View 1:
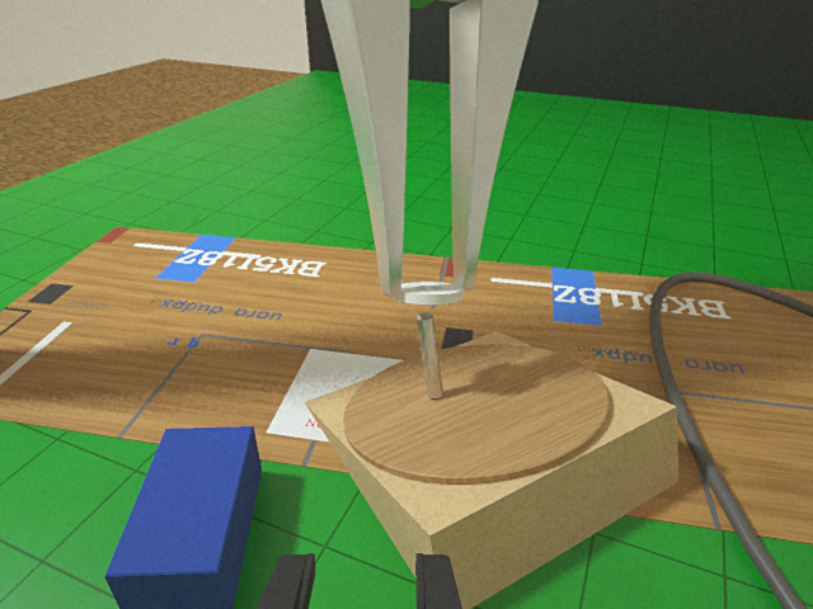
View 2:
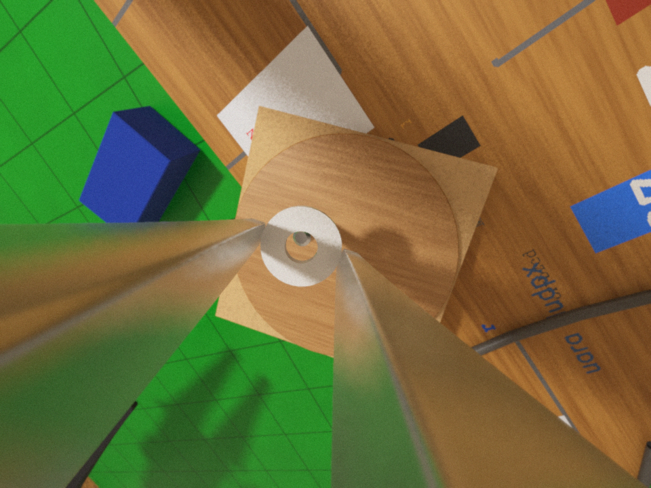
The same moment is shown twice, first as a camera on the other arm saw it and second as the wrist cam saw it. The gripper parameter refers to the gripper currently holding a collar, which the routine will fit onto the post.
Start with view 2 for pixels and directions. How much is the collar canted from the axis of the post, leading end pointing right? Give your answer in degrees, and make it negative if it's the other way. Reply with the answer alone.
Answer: -11

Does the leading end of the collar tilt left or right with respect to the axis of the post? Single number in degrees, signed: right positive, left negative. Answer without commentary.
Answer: -11

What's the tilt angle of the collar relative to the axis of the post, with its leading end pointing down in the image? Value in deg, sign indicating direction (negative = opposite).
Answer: -1

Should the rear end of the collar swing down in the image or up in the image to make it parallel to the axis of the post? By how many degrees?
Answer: up, 1 deg

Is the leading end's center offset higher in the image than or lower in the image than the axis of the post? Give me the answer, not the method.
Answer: lower

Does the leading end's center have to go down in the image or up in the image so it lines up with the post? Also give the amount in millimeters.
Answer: up, 1.6 mm

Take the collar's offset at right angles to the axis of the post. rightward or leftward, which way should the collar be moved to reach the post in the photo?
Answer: leftward

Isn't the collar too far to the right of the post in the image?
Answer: Yes
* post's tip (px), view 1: (424, 314)
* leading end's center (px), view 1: (428, 297)
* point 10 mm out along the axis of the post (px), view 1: (421, 294)
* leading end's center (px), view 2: (302, 245)
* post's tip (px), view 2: (301, 237)
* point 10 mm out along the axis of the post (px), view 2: (294, 242)
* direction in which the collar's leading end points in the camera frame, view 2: [0.02, -0.21, 0.98]
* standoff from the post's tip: 7.5 mm
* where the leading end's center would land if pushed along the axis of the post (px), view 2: (306, 241)
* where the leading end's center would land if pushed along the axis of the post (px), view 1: (430, 313)

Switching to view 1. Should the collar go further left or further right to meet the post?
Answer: left

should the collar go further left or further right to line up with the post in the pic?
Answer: further left

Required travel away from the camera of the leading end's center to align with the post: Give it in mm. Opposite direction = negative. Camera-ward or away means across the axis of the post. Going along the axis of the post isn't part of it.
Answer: -0.6
